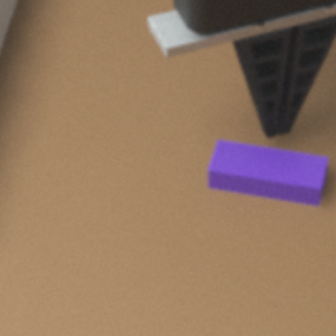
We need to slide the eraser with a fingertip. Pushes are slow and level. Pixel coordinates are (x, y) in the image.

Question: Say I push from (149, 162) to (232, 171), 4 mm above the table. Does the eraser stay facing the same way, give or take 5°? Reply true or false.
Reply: true
